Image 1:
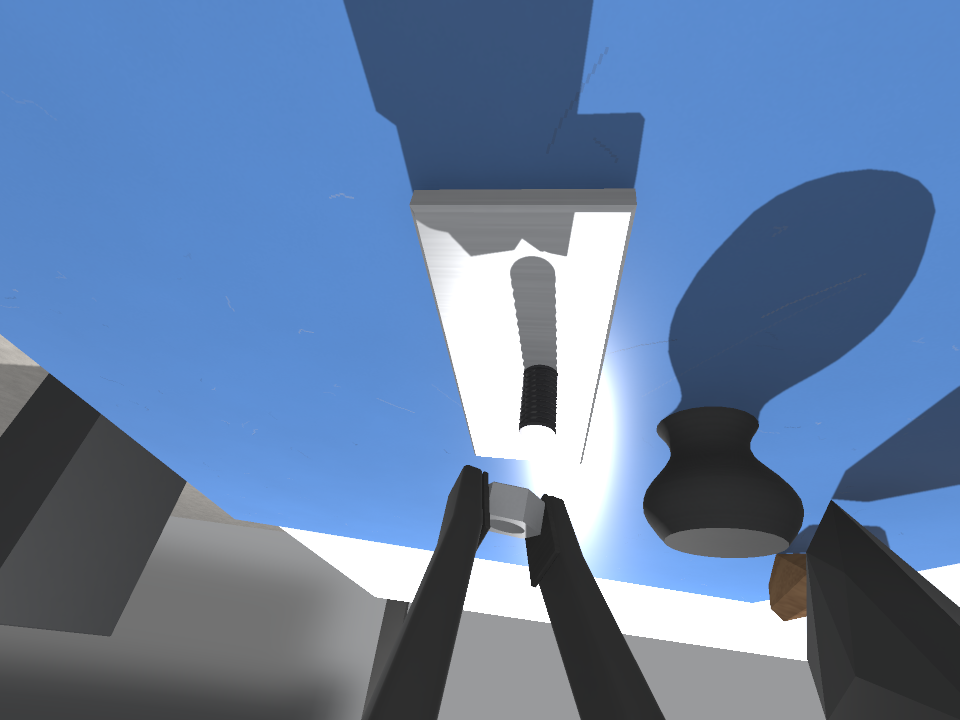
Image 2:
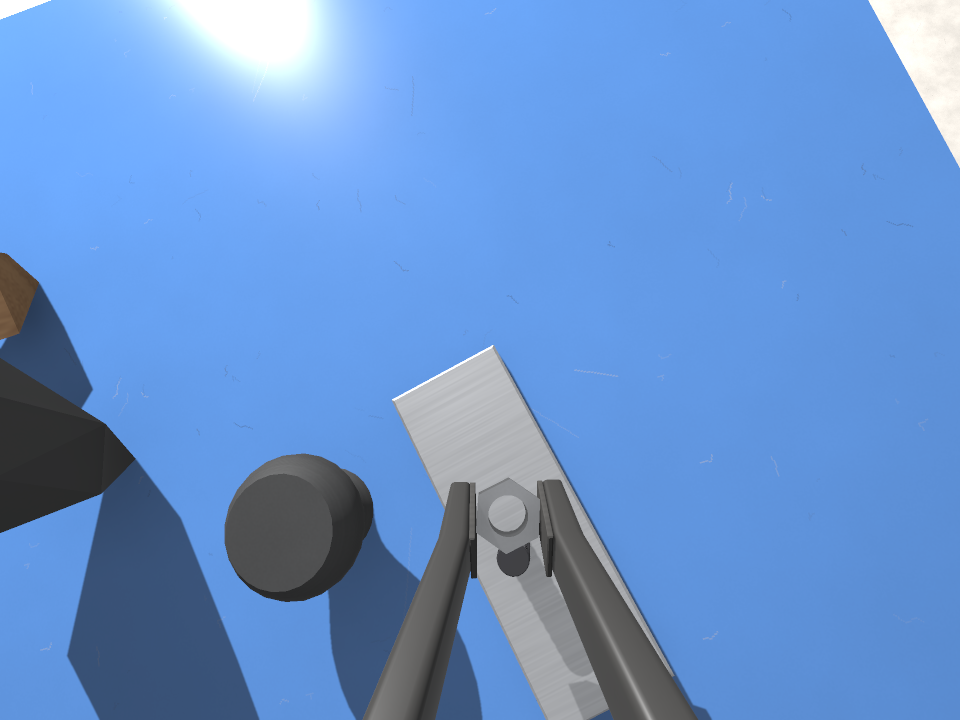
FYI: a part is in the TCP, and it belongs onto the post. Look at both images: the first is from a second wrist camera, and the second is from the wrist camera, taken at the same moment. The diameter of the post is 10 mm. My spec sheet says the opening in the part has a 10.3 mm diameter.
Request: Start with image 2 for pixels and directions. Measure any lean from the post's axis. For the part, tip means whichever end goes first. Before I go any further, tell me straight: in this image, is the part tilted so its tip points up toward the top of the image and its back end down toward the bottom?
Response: No

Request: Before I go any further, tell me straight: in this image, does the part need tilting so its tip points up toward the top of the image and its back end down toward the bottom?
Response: Yes

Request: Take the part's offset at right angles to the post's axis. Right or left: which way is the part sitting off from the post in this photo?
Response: left

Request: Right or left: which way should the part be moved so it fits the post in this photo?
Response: right

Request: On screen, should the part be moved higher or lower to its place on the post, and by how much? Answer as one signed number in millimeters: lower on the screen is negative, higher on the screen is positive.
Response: -15 mm

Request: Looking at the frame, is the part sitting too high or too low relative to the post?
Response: Too high

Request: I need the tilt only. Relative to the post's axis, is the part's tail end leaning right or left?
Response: right
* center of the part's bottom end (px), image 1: (511, 495)
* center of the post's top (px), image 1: (537, 433)
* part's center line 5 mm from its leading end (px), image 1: (507, 513)
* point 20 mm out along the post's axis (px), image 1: (531, 510)
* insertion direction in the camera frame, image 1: [0.13, -0.82, 0.56]
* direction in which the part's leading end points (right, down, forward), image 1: [0.23, -0.80, 0.55]
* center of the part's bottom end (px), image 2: (506, 511)
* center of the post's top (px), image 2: (513, 559)
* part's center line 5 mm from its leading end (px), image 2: (507, 514)
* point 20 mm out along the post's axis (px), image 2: (510, 580)
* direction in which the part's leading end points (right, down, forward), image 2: [0.02, 0.20, 0.98]
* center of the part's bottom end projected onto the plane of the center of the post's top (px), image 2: (508, 505)
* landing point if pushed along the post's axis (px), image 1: (515, 453)

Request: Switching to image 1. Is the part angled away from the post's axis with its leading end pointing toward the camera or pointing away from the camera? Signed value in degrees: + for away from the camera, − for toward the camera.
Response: 0.4
